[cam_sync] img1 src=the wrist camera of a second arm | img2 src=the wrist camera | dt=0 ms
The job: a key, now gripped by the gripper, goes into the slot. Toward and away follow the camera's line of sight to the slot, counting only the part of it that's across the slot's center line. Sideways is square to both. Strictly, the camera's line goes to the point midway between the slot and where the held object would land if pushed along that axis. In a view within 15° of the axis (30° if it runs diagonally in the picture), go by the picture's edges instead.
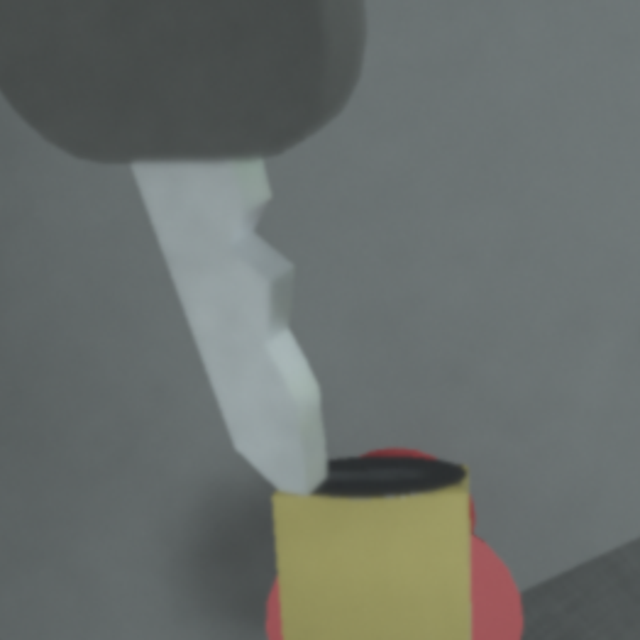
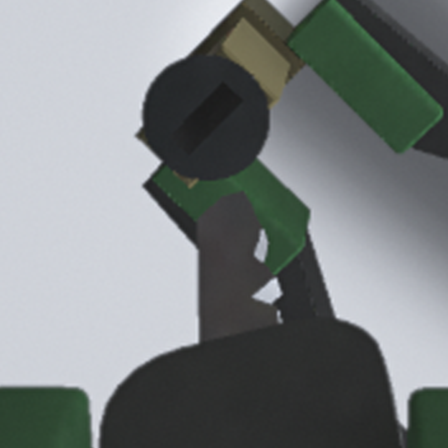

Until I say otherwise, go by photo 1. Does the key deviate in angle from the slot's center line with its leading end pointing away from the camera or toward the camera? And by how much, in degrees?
18° away

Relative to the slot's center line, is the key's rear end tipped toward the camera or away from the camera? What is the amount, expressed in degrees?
18° toward

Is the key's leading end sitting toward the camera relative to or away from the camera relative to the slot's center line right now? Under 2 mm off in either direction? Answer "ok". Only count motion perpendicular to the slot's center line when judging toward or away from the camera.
Toward

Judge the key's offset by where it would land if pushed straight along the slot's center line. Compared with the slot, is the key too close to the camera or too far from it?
Too close

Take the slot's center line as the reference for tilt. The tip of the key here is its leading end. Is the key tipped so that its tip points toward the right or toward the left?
Its tip points toward the right.

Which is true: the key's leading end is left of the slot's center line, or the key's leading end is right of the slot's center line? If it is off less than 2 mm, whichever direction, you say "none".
Left

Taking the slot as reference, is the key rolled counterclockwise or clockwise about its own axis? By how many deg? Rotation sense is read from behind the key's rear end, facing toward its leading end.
31° clockwise

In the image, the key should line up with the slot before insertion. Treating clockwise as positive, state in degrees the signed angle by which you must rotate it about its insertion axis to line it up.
-31°
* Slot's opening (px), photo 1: [375, 475]
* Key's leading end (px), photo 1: [303, 483]
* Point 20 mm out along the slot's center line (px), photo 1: [363, 197]
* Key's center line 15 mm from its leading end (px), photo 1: [234, 276]
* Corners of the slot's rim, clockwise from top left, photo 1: [321, 472], [432, 470], [430, 479], [315, 481]
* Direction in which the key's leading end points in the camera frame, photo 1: [0.19, 0.78, 0.59]
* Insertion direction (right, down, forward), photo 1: [0.02, 0.95, 0.31]
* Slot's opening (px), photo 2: [205, 118]
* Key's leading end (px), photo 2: [235, 201]
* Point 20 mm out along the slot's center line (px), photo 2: [178, 165]
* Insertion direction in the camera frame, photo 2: [0.04, -0.27, 0.96]
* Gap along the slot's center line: 1.5 mm
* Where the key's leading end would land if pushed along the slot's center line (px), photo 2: [237, 197]
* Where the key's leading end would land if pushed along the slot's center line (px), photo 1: [304, 505]
